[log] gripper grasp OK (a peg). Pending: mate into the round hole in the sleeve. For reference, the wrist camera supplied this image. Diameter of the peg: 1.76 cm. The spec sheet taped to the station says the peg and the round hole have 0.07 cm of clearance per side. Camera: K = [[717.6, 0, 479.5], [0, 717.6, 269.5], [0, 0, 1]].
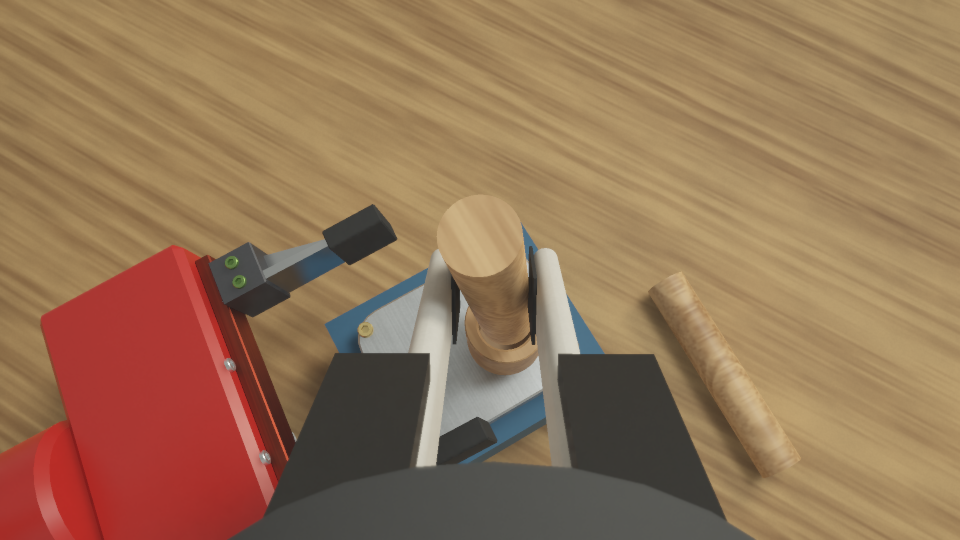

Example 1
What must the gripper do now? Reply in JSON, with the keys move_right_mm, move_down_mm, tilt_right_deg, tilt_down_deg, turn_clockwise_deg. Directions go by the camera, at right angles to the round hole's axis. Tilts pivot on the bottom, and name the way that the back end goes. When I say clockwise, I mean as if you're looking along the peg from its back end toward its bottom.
{"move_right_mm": 0.1, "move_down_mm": -1.9, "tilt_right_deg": 4, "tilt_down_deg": -3, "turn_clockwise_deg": 0}
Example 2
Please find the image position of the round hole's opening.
(505, 322)
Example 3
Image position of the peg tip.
(506, 318)
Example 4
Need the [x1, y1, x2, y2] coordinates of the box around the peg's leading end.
[479, 292, 533, 344]
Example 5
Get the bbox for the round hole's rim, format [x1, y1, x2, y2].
[478, 295, 533, 349]
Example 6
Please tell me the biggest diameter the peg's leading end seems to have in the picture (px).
54 px
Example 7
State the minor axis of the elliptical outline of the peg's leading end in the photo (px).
53 px
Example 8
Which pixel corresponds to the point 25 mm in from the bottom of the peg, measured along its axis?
(501, 302)
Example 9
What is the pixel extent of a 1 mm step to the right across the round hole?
2.9
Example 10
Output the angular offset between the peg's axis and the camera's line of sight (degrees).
11°
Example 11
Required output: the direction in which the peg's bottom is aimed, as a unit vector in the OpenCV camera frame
[0.09, 0.25, 0.96]
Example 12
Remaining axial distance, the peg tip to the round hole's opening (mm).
Hard to tell when looking along the axis: probably 0 to 18 mm. A side view would help.
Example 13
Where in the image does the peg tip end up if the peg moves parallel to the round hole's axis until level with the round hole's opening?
(505, 327)
